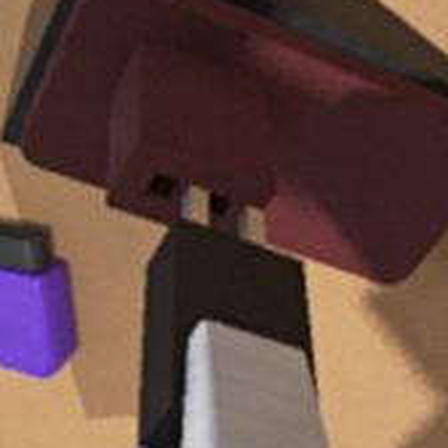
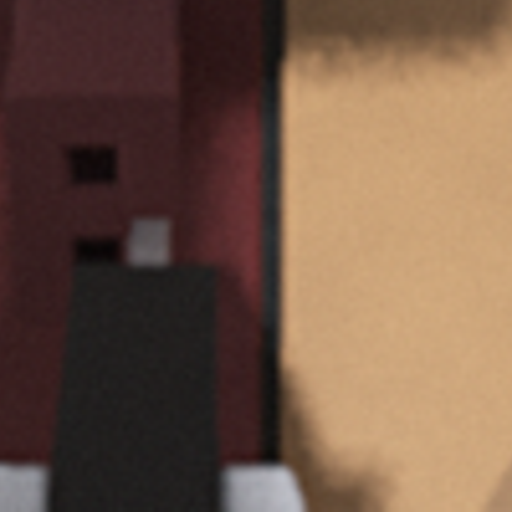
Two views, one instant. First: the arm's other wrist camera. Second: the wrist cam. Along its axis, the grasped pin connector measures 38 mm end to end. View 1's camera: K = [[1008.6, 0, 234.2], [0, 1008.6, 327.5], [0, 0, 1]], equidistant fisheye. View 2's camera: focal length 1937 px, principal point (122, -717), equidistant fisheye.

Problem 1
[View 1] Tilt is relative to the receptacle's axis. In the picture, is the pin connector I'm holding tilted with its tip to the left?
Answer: No

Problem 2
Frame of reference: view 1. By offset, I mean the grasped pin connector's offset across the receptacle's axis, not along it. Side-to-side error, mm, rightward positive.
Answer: 4 mm

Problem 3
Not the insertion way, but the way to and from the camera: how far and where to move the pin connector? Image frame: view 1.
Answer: 2 mm farther from the camera
